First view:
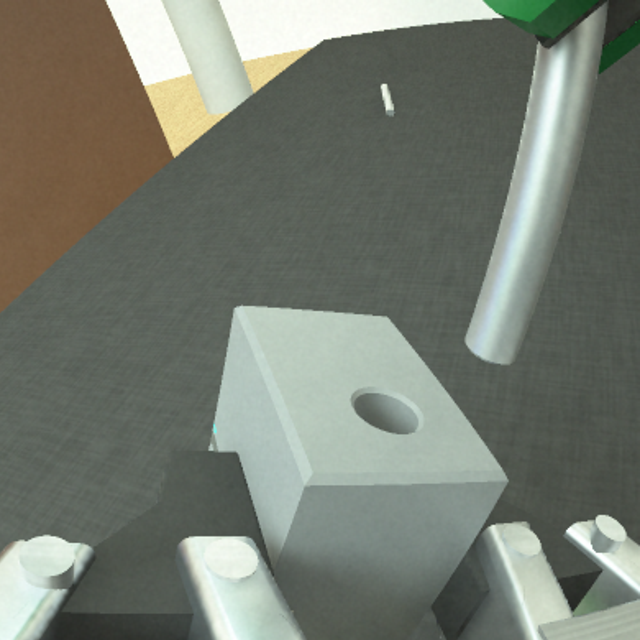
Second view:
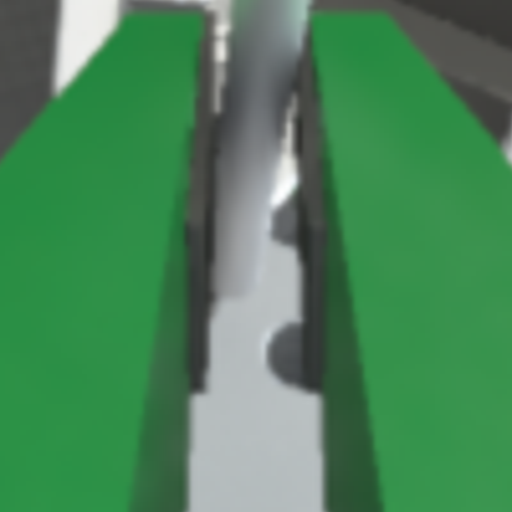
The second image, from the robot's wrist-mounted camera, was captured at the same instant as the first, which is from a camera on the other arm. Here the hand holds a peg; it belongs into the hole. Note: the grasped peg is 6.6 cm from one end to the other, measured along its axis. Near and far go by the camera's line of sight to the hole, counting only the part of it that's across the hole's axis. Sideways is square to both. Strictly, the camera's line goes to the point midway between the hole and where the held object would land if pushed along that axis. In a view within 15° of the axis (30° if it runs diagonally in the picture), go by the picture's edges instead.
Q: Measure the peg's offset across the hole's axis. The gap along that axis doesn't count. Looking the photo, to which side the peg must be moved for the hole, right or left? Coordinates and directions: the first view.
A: Left
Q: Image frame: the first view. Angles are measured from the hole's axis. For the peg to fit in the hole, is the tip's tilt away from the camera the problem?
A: Yes
